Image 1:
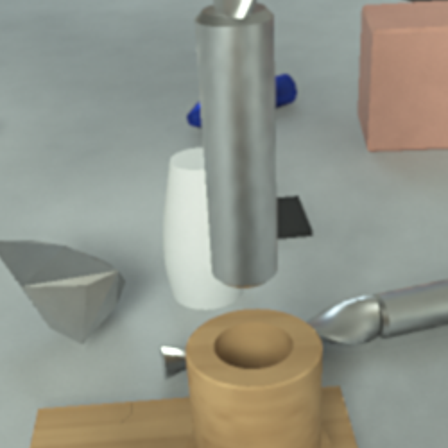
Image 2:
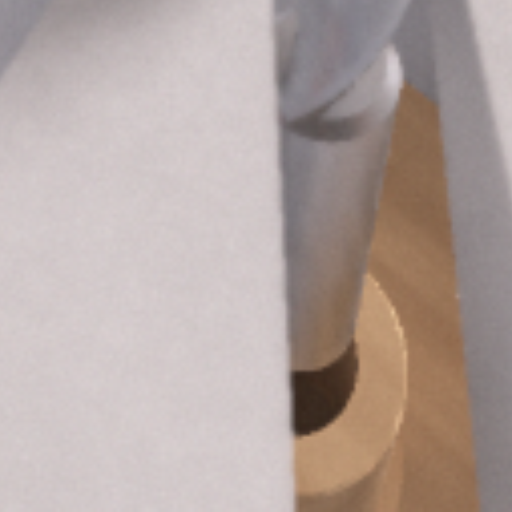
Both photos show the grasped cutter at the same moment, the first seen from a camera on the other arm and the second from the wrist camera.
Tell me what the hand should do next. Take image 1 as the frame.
It's lined up and straight, so push it straight in.
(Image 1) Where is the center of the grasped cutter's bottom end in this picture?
(244, 274)
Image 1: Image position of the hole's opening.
(253, 344)
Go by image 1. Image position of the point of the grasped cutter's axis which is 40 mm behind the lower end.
(234, 24)
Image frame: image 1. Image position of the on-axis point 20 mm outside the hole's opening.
(249, 243)
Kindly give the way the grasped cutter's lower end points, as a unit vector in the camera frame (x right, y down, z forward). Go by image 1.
[0.06, 0.84, 0.54]
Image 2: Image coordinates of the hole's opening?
(288, 356)
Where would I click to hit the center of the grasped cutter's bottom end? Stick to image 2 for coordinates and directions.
(297, 310)
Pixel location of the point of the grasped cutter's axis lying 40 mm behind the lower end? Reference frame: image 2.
(324, 75)
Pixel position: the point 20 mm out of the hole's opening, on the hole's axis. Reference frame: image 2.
(299, 266)
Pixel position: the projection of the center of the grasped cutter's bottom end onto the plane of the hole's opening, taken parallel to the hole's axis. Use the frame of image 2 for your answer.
(290, 369)
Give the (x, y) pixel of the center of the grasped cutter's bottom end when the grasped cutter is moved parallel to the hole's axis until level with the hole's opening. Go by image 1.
(247, 342)
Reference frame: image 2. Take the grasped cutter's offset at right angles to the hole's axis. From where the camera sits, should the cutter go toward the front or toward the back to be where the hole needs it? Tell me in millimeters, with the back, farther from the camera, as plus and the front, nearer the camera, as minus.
+1.1 mm
